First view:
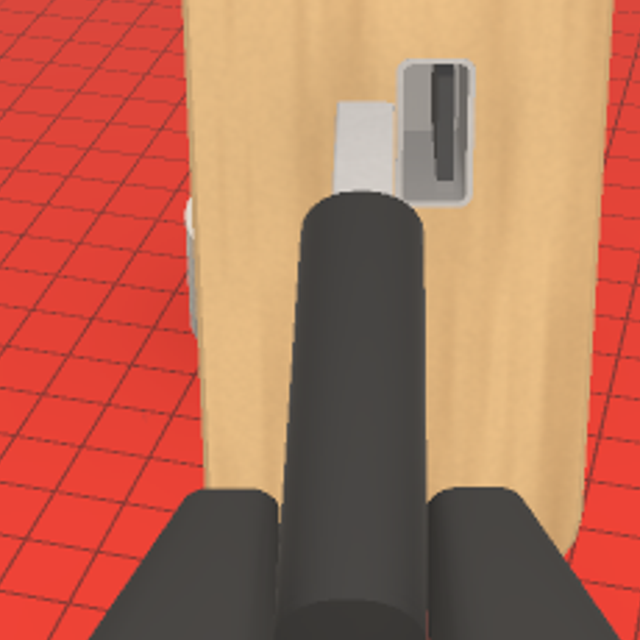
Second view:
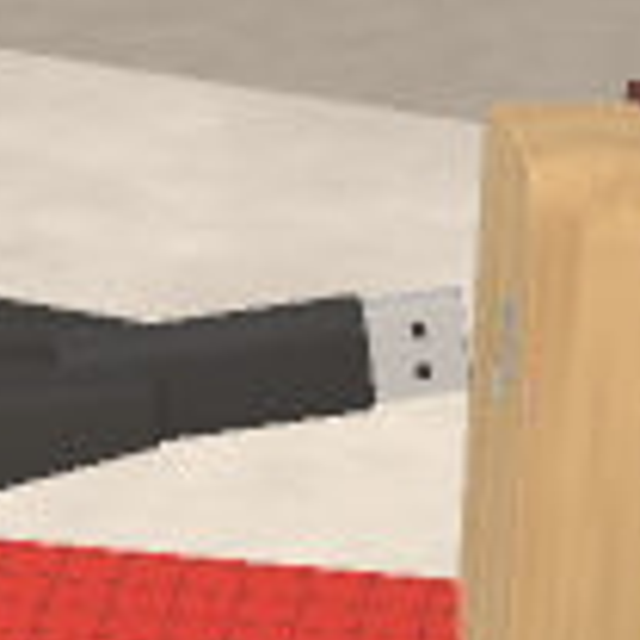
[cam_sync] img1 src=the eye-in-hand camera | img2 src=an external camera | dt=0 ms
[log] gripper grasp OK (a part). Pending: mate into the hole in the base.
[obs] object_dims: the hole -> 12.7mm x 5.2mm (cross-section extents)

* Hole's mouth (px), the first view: (435, 134)
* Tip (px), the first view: (365, 160)
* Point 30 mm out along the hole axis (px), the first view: (452, 350)
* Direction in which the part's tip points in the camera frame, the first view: [0.02, -0.58, 0.82]
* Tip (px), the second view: (464, 337)
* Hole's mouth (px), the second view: (502, 351)
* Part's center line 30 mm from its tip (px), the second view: (220, 373)
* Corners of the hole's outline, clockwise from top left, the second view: (501, 294), (509, 309), (503, 409), (495, 392)
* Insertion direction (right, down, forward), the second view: [0.99, -0.01, 0.12]
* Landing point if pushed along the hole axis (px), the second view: (494, 337)
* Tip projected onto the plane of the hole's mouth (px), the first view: (365, 138)
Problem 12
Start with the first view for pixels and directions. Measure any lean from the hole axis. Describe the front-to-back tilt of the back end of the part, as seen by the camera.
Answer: Leaning away from the camera
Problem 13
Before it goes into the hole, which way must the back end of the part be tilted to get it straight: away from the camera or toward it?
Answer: The back end must be tilted 9° toward the camera.
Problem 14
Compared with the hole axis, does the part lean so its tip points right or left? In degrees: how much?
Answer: Right, 2 degrees
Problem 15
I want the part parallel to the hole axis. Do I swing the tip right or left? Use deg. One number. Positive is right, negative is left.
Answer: -2
